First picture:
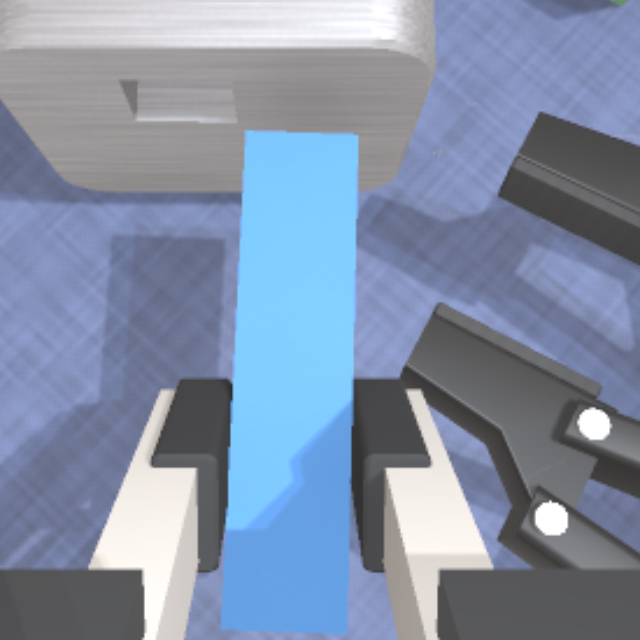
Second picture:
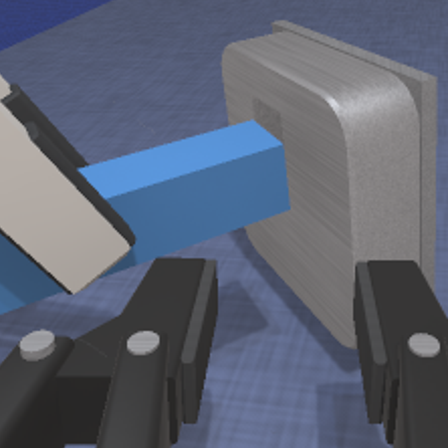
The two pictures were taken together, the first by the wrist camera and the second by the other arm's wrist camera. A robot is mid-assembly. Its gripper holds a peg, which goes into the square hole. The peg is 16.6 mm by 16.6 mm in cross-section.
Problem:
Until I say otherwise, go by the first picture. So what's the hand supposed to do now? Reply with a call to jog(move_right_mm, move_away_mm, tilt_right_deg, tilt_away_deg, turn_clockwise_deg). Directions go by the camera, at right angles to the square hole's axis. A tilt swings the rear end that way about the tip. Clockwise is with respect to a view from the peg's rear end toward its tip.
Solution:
jog(-19.1, 2.8, 2, -1, 0)
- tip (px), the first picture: (301, 151)
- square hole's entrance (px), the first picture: (181, 101)
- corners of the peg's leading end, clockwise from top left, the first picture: (245, 130), (358, 134), (351, 169), (250, 166)
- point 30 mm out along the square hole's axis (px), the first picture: (175, 285)
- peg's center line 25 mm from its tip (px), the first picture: (295, 309)
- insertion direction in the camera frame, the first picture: [0.00, -0.97, 0.22]
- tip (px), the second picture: (271, 163)
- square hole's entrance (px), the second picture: (268, 132)
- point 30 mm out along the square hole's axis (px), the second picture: (159, 166)
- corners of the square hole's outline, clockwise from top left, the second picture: (251, 94), (280, 113), (286, 173), (257, 150)
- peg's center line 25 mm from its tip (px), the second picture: (166, 196)
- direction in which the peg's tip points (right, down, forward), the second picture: [0.87, -0.25, 0.42]
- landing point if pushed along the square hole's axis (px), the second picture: (304, 152)
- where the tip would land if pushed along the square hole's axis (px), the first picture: (301, 97)
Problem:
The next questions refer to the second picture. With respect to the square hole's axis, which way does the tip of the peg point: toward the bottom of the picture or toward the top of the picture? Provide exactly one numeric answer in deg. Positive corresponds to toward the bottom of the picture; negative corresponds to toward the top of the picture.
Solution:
+0.6
